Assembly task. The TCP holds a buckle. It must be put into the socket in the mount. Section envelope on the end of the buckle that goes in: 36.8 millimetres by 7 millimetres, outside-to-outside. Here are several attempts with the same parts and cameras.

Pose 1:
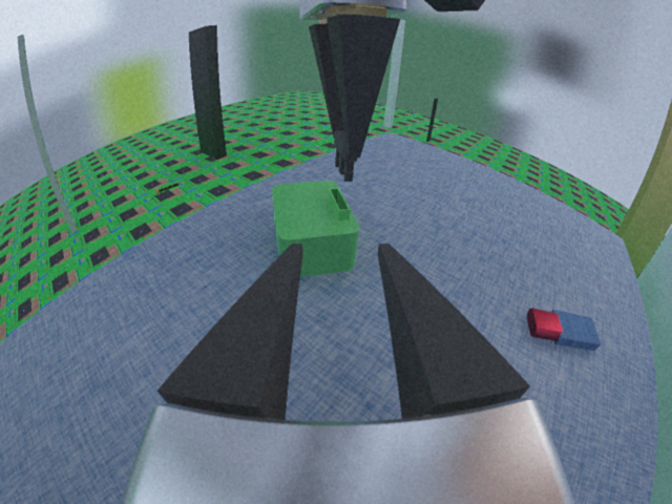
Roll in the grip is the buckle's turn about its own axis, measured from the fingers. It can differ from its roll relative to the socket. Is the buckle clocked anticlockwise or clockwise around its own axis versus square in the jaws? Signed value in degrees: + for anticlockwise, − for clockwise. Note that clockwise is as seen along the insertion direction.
0
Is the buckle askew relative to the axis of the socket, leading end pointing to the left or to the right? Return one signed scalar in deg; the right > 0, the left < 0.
0
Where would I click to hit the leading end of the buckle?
(343, 173)
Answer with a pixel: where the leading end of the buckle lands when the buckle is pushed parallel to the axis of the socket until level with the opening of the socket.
(341, 195)

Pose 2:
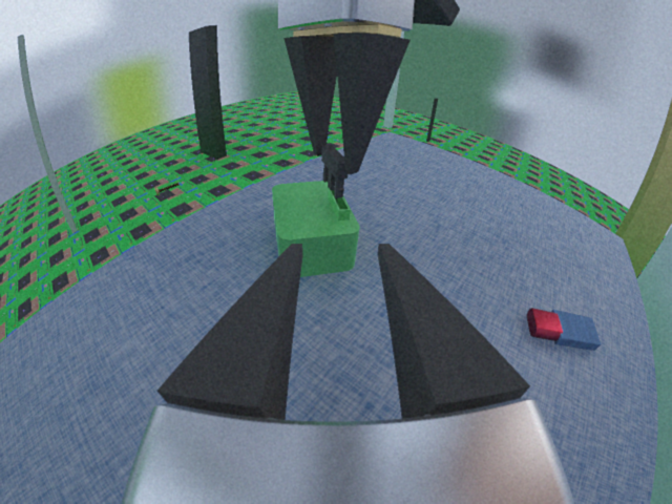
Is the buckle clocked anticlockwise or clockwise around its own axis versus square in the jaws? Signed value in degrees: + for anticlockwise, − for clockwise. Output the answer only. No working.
-15
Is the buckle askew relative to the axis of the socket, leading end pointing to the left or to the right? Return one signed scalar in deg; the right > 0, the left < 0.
0
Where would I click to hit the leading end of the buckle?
(332, 188)
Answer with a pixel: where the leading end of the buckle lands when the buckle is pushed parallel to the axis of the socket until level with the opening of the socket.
(332, 199)

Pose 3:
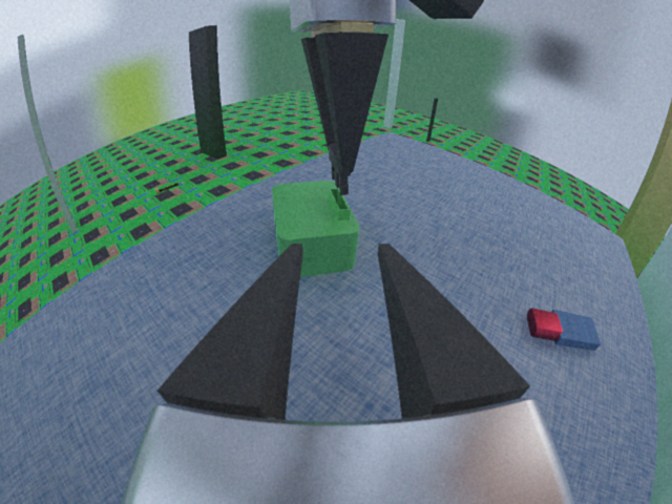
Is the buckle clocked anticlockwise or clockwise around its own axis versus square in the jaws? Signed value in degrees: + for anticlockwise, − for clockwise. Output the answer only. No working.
0
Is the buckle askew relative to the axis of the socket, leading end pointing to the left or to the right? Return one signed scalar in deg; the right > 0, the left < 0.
5
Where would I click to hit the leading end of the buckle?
(339, 186)
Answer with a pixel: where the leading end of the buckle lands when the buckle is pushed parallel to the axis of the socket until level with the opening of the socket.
(338, 196)

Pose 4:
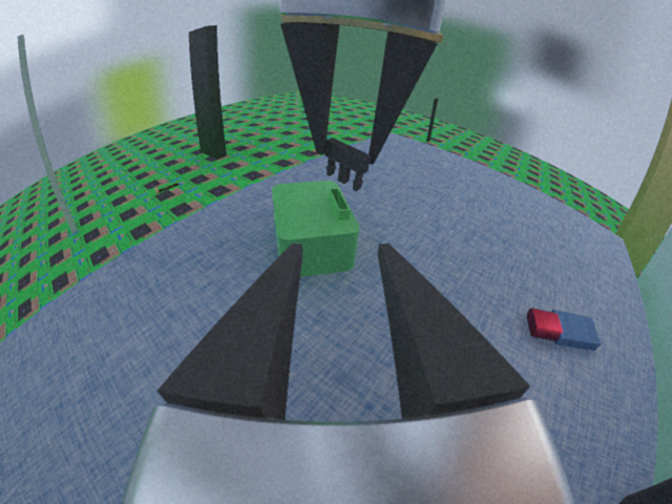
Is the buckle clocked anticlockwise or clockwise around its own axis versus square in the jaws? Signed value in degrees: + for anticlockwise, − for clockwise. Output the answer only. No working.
-28
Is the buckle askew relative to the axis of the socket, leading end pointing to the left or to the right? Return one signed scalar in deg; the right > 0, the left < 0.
-2
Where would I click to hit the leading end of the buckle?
(343, 181)
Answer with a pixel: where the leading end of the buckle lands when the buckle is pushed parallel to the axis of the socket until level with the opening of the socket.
(341, 199)

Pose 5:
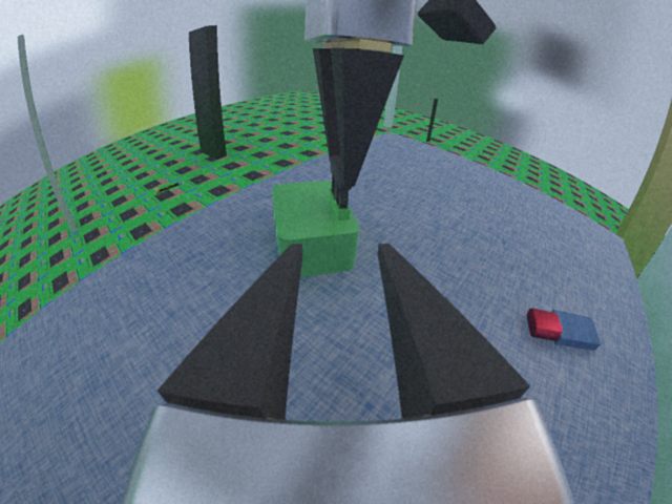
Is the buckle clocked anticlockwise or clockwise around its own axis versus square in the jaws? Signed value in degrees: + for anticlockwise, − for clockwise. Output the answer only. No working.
0
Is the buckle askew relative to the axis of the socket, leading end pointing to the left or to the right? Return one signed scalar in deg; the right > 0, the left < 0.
0
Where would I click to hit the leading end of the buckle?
(338, 198)
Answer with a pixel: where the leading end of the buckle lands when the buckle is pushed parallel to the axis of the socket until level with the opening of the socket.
(338, 198)

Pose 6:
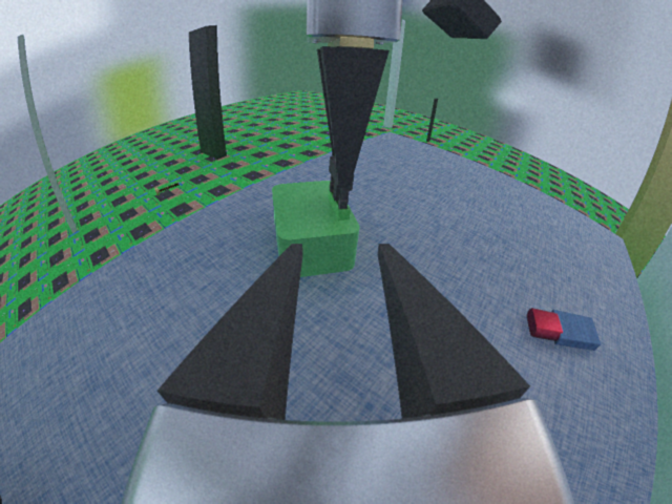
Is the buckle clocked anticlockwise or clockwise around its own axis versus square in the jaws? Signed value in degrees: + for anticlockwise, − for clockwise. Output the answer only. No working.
11
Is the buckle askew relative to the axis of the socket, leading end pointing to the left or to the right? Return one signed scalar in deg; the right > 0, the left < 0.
-2
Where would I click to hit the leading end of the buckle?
(337, 199)
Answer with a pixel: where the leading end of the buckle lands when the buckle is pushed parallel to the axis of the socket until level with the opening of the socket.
(337, 199)

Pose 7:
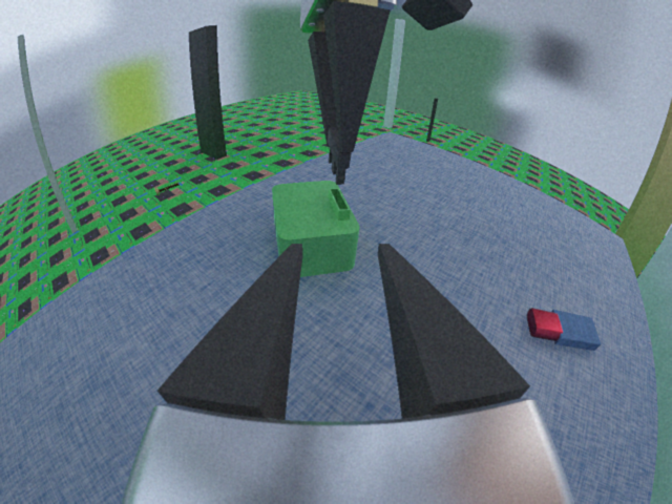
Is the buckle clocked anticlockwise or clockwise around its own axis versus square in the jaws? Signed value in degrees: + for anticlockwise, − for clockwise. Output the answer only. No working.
-1
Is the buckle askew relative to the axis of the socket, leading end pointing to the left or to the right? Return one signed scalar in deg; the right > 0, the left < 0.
-2
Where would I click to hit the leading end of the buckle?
(335, 172)
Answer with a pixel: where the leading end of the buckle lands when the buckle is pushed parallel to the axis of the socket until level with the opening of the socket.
(334, 196)

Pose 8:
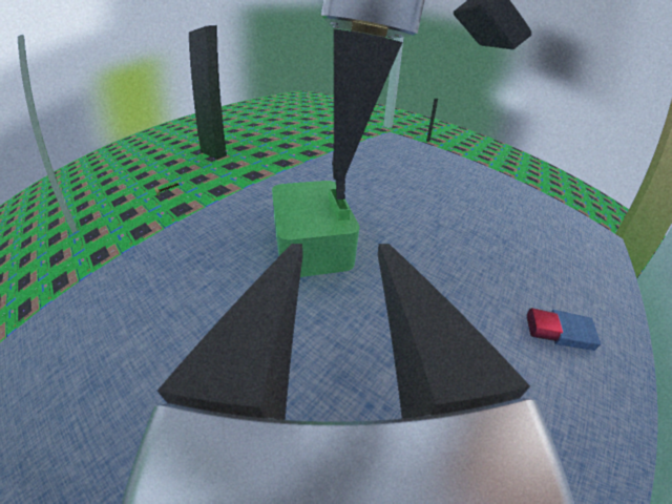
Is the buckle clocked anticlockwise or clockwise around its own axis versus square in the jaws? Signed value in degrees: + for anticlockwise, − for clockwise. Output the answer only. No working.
1
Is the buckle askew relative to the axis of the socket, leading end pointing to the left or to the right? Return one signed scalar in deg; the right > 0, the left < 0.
7
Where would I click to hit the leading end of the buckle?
(341, 190)
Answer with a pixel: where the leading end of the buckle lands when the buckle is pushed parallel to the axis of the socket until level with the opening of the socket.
(340, 201)
